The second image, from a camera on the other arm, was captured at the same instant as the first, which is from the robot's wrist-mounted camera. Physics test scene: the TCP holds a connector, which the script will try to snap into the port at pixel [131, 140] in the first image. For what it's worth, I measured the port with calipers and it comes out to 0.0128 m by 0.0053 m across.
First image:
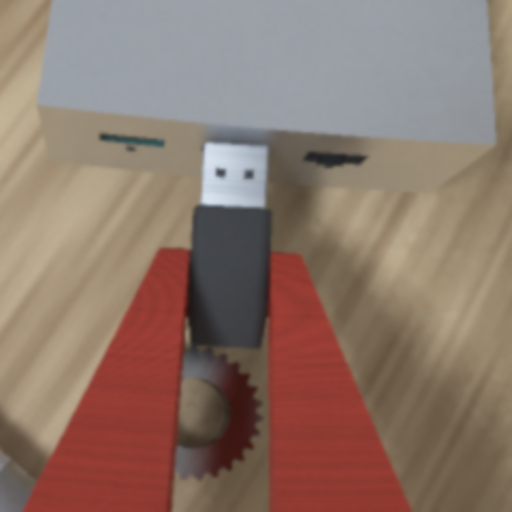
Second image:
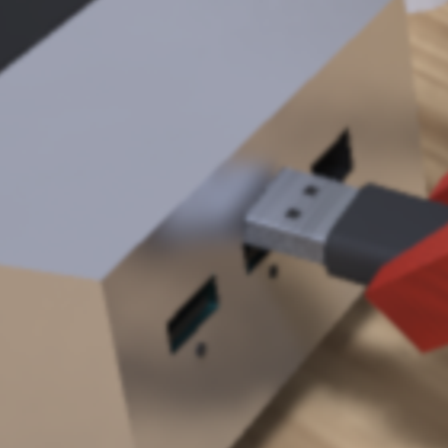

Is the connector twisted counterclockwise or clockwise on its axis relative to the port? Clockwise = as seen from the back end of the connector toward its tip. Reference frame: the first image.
counterclockwise
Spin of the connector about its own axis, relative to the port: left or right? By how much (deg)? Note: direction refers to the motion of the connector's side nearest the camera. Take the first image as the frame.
left, 7°
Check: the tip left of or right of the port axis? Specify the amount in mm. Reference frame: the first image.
right, 20.0 mm
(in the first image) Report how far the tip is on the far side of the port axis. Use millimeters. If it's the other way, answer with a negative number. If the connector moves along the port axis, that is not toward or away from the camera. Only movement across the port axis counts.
-4.3
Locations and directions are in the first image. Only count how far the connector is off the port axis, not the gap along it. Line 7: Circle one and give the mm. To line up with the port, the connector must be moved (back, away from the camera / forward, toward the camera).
Back, away from the camera, 4.3 mm
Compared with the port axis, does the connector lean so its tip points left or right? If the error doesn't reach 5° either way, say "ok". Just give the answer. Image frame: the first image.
ok
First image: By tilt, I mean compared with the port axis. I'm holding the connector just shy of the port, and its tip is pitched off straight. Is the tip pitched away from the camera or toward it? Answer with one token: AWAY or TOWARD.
TOWARD
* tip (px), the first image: (236, 145)
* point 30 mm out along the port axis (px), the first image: (118, 293)
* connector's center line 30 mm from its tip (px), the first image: (227, 302)
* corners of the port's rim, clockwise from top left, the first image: (98, 132), (165, 139), (163, 147), (99, 140)
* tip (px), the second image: (263, 204)
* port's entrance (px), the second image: (193, 314)
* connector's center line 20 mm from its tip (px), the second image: (401, 243)
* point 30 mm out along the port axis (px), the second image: (407, 348)
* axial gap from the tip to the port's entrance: 0.5 mm
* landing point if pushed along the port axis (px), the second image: (260, 203)
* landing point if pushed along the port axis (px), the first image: (236, 142)
